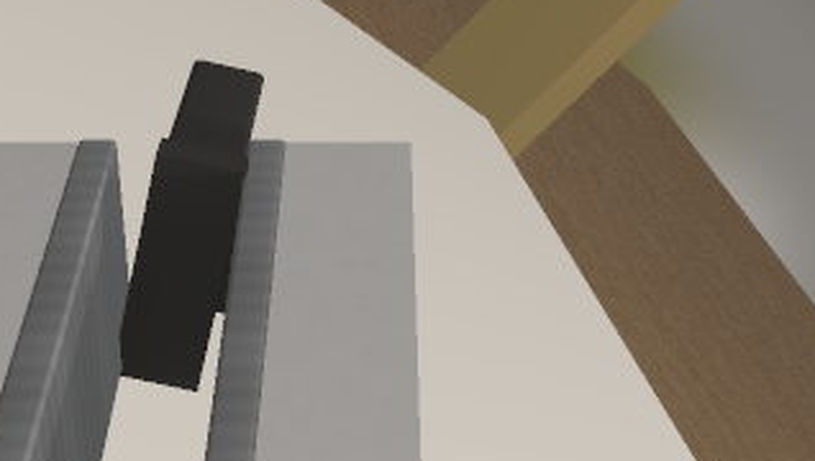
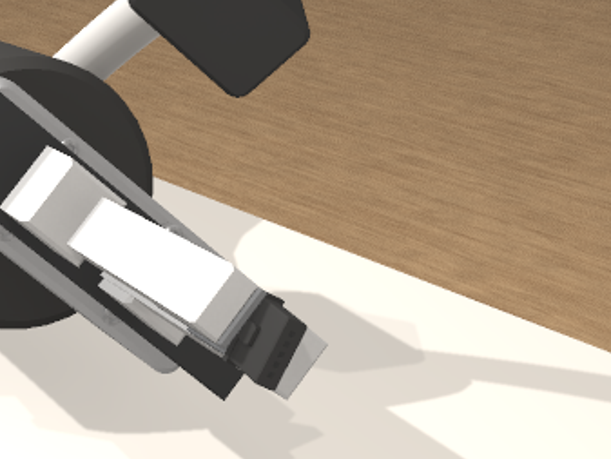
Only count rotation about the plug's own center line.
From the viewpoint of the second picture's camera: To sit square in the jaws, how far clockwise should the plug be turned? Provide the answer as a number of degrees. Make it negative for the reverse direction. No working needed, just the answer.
+13.2
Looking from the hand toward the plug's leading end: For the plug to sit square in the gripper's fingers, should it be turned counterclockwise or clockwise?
Counterclockwise
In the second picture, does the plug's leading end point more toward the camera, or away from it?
Toward
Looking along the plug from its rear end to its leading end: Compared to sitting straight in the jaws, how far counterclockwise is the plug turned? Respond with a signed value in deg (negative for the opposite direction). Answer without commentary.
-13.2
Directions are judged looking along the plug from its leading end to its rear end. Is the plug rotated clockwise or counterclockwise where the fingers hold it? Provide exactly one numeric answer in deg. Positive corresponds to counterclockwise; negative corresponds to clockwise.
+13.2
